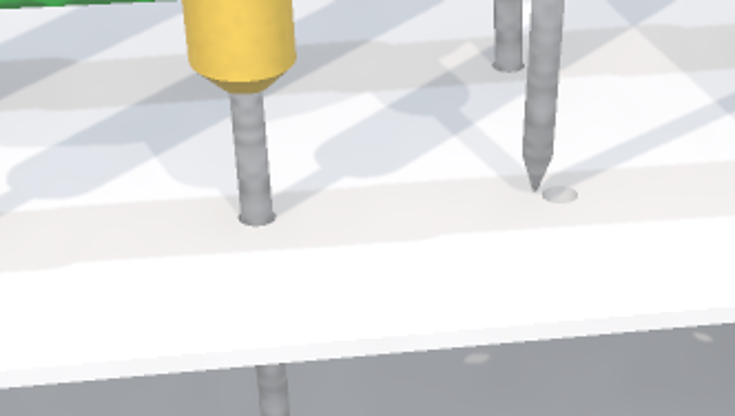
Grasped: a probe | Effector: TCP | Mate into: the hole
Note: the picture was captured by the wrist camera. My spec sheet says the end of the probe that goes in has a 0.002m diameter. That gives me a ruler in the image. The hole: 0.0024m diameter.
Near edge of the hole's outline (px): [559, 203]
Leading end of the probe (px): [534, 190]
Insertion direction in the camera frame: [-0.05, 0.78, 0.62]
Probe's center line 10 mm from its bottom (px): [543, 66]
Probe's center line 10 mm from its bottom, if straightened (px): [535, 50]
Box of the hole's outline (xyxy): [541, 185, 577, 203]

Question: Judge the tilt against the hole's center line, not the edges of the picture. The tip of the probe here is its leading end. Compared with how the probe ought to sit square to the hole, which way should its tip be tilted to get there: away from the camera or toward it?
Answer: Toward it

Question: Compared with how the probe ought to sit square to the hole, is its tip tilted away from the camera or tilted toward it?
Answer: Away from the camera
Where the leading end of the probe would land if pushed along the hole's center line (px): [534, 192]

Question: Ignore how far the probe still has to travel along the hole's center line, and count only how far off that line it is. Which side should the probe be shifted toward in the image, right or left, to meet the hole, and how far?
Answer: Right, 2 mm
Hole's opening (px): [559, 194]

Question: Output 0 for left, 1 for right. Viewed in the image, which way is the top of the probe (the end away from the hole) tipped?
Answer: 1

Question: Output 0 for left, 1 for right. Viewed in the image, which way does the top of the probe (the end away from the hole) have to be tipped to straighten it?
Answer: 0
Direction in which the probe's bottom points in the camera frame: [-0.11, 0.65, 0.75]
